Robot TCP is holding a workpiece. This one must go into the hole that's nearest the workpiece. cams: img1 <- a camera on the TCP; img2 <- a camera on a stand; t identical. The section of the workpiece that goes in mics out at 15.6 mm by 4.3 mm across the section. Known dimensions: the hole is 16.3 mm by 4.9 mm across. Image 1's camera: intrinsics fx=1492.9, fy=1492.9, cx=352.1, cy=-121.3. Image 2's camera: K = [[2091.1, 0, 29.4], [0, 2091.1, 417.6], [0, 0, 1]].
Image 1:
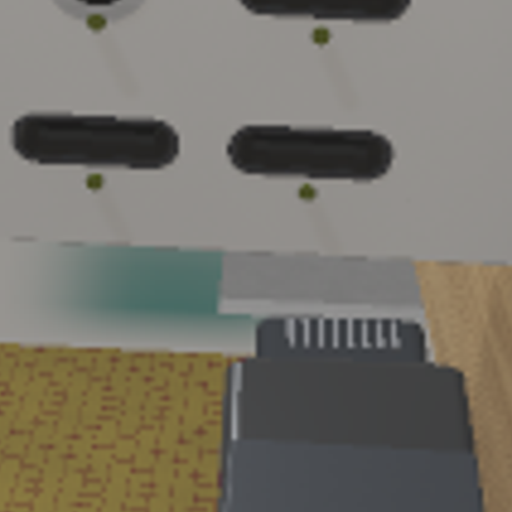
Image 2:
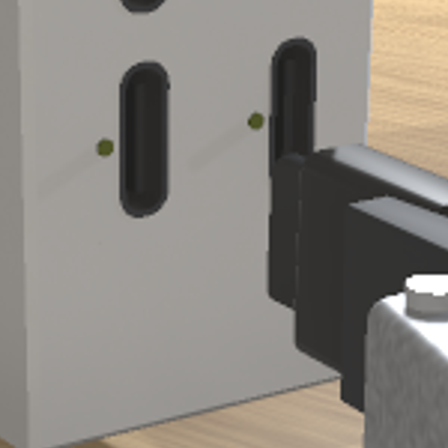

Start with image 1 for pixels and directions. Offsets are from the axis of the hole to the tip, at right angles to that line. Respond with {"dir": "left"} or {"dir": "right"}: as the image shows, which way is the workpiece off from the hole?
{"dir": "right"}
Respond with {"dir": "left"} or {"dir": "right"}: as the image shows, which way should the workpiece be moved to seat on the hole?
{"dir": "left"}
